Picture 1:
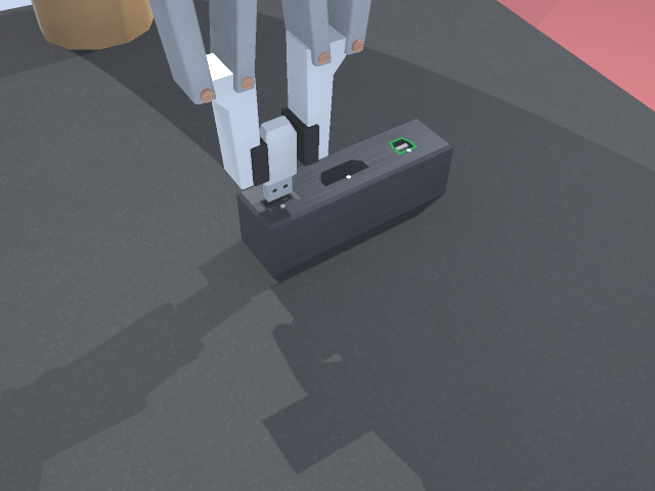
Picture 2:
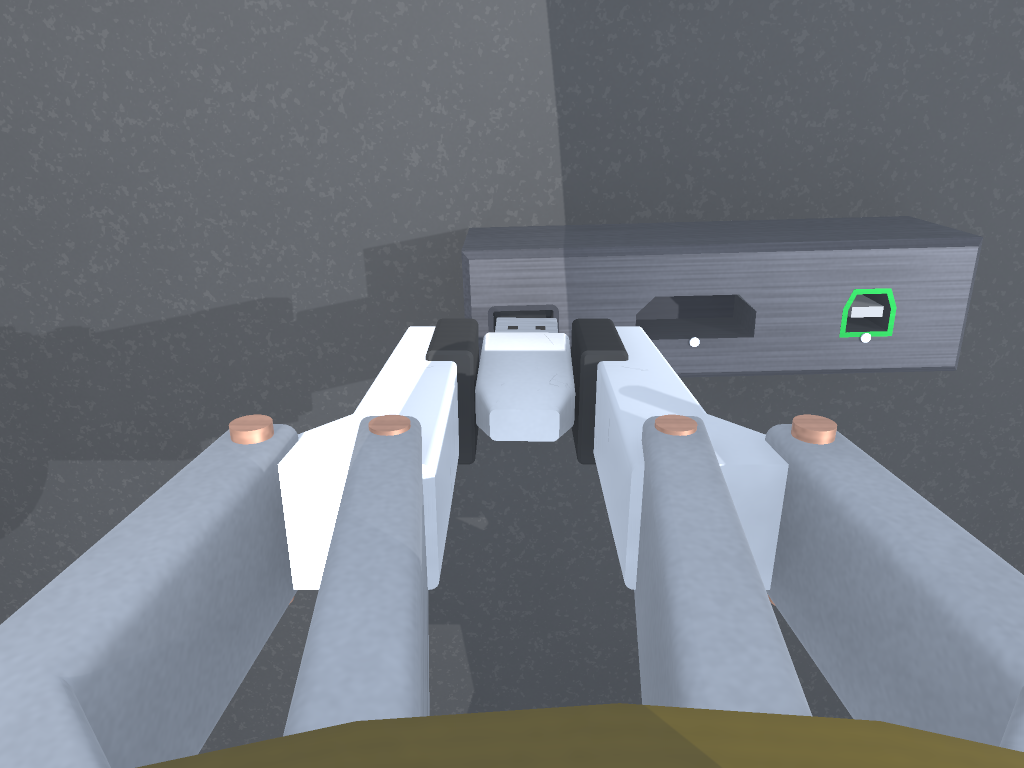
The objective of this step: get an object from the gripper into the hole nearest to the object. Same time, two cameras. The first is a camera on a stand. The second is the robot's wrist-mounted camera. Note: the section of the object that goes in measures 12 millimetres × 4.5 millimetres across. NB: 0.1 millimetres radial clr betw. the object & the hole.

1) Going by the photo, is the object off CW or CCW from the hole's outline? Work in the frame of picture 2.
It's off 2° CW.
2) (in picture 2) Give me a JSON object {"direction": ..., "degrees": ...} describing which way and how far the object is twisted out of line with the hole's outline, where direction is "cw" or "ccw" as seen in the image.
{"direction": "cw", "degrees": 2}
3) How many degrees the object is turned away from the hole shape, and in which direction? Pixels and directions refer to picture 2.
2° clockwise
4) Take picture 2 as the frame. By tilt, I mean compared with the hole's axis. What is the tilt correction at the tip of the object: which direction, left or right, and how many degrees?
Left, 2°
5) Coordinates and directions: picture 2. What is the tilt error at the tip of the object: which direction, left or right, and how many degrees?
Right, 2°
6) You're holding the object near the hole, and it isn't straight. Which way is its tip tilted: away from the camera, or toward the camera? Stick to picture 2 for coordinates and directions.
toward
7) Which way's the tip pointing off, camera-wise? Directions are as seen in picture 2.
Toward the camera.
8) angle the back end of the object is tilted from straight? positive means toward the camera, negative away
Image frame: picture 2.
-5°
